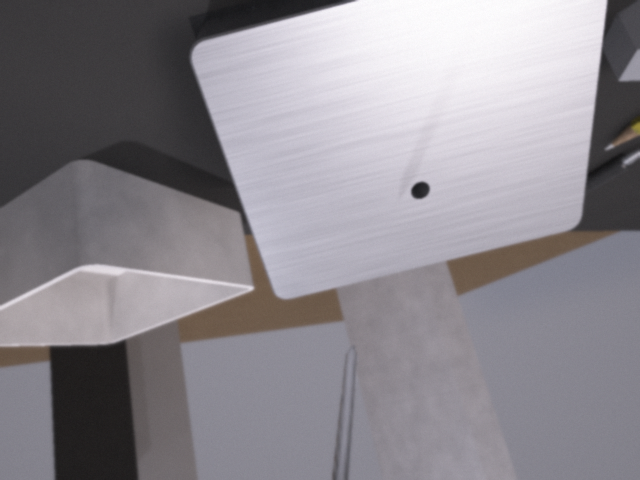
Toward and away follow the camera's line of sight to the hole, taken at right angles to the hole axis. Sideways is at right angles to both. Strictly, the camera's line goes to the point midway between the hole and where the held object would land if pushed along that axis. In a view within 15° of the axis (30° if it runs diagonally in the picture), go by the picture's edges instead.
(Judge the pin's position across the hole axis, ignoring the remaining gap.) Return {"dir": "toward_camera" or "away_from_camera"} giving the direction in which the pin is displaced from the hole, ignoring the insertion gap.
{"dir": "away_from_camera"}

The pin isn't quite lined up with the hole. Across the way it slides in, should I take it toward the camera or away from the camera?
toward

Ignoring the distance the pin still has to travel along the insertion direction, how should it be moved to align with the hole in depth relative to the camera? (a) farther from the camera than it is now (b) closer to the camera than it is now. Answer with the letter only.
b

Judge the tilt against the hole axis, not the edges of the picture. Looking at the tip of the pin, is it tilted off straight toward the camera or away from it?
Away

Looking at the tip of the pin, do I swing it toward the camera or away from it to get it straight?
Toward

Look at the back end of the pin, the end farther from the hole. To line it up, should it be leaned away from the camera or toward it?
Away

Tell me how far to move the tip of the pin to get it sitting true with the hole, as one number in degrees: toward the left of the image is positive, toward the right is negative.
9°

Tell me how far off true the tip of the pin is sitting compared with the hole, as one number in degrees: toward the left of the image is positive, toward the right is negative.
-9°

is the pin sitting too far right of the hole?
no
